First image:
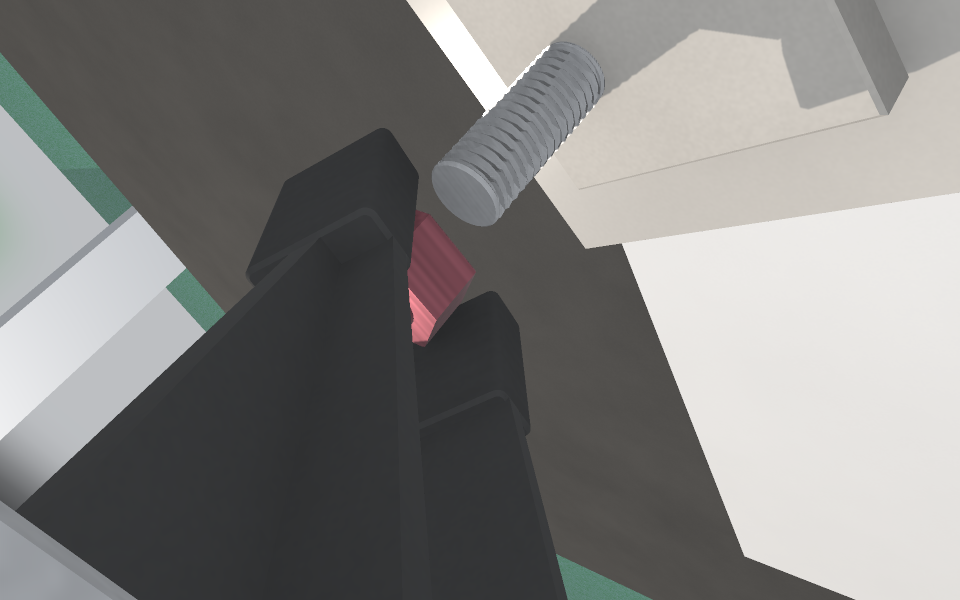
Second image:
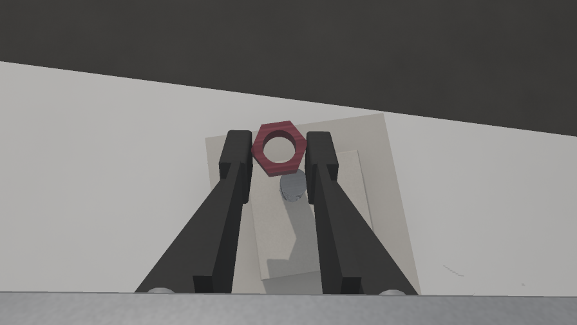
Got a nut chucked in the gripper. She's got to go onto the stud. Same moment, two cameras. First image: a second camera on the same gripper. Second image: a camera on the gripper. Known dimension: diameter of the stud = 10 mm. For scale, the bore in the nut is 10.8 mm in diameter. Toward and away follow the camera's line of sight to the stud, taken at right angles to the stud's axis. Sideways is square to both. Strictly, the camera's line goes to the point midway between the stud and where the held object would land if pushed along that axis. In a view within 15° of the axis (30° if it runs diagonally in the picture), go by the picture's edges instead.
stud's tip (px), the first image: (463, 196)
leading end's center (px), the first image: (419, 249)
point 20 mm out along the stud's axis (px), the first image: (355, 318)
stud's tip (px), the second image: (294, 181)
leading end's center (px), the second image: (279, 152)
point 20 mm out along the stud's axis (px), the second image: (297, 172)
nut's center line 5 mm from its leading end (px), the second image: (279, 149)
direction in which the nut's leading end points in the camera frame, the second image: [-0.01, 0.19, 0.98]
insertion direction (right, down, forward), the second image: [-0.01, 0.19, 0.98]
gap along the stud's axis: 3.4 mm
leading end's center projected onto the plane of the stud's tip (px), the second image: (279, 154)
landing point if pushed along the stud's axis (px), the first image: (435, 231)
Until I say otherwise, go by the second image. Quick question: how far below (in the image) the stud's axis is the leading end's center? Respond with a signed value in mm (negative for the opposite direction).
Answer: -9.7
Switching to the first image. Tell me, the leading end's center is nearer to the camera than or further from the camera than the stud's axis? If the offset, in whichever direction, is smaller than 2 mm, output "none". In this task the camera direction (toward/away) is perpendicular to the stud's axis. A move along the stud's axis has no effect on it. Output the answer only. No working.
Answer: further
